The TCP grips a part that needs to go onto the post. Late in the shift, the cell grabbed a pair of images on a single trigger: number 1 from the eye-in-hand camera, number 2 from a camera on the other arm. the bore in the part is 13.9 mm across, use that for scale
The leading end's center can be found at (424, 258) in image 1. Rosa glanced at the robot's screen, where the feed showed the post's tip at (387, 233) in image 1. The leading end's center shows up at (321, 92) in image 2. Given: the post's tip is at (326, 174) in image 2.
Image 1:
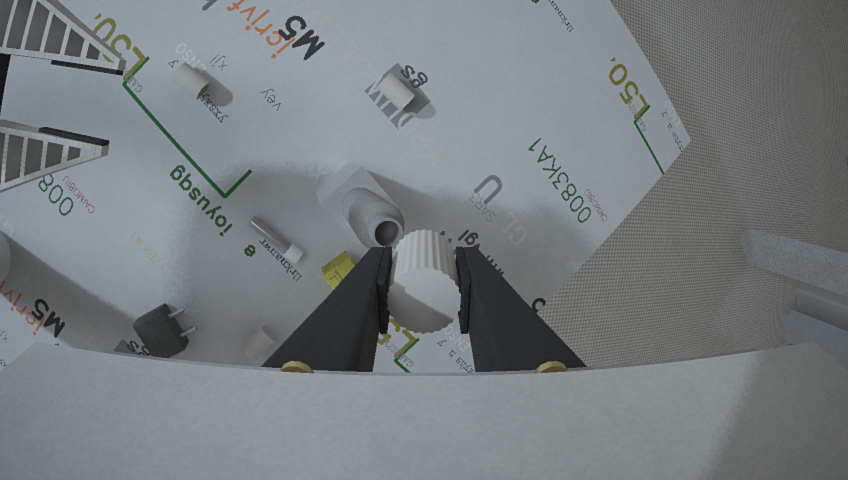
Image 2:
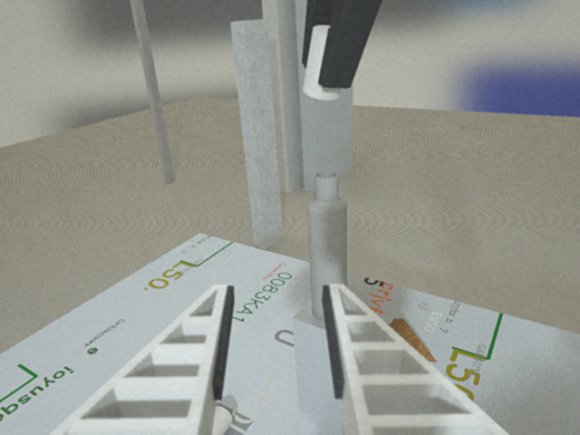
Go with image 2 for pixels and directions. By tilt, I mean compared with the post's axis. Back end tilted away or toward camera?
toward
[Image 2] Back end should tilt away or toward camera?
away
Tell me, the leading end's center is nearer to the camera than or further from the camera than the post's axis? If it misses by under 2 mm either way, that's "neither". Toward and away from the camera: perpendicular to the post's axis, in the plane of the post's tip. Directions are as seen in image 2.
further
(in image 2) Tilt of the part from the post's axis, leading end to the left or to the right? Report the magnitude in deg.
13° left
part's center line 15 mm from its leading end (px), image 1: (424, 280)
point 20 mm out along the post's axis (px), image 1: (399, 245)
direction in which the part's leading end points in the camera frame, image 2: [-0.15, 0.79, 0.60]
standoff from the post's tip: 39.0 mm
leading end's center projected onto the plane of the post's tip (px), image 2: (323, 172)
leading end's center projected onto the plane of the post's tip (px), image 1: (396, 233)
